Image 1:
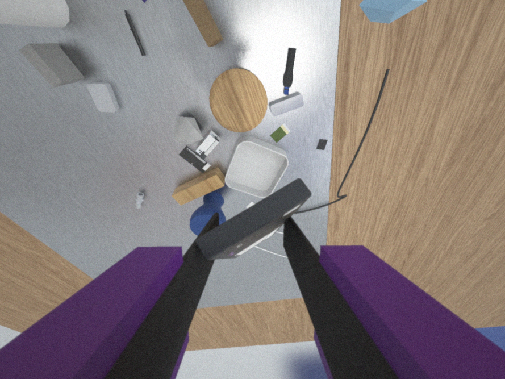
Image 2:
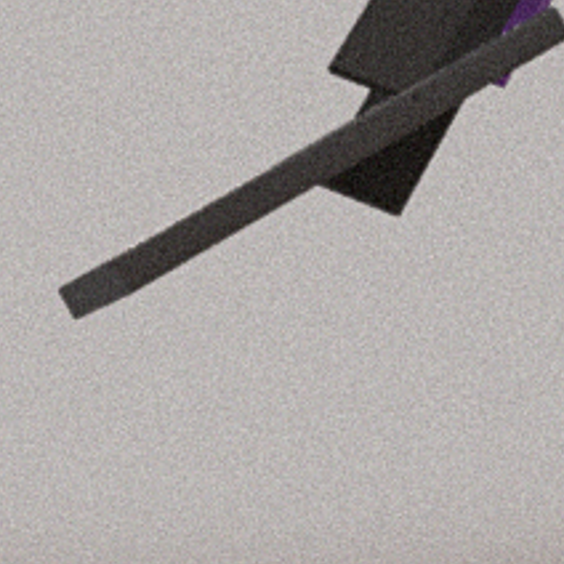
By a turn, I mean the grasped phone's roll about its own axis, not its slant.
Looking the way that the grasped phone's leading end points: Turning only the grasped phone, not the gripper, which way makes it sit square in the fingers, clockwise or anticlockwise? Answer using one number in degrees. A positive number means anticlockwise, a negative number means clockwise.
-31.6
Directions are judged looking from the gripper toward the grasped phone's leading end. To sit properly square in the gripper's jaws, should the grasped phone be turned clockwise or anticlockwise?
clockwise
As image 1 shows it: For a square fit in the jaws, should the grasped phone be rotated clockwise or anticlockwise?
clockwise
